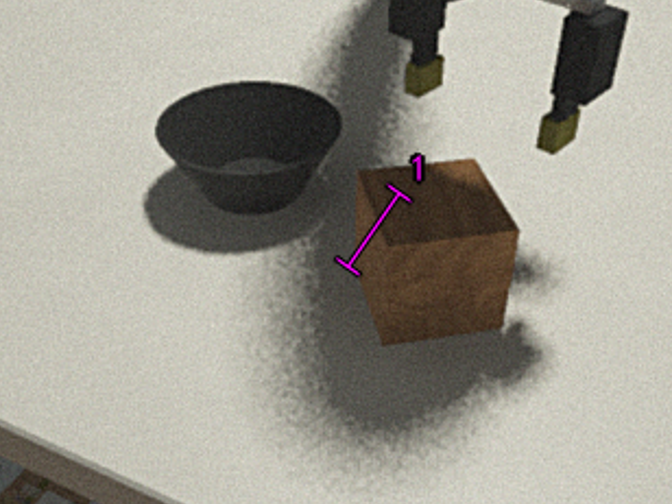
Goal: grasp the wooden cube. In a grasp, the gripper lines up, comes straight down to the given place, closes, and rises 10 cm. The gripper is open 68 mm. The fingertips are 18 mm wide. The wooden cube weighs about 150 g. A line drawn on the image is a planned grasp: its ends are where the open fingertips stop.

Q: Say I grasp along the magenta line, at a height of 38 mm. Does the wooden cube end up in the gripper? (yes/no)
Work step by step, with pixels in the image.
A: Open fingertips: [348, 266] and [399, 193]
Way in: clear.
The fingers overlap it by 26 mm from their tips.
They meet a corner or a slope.
That's too steep for friction to hold.
Answer: no
